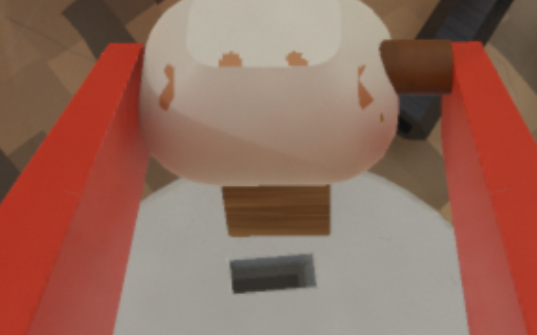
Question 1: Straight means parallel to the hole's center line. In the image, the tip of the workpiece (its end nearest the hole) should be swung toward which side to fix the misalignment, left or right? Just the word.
left
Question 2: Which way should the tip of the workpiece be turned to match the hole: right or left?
Left
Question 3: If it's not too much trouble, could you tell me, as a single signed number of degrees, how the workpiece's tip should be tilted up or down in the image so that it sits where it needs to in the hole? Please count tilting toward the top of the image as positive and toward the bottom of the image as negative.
+17°
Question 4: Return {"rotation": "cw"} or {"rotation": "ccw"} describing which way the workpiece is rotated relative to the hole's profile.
{"rotation": "cw"}
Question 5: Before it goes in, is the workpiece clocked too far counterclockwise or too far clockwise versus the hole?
clockwise
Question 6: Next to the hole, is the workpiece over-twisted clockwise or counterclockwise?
clockwise
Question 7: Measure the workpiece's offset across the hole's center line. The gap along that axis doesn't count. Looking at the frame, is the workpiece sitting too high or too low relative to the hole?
Too low
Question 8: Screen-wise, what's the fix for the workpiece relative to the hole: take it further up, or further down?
Take it further up on the screen.
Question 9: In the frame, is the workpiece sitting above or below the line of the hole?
Below
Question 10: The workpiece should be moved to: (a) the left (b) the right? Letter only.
b
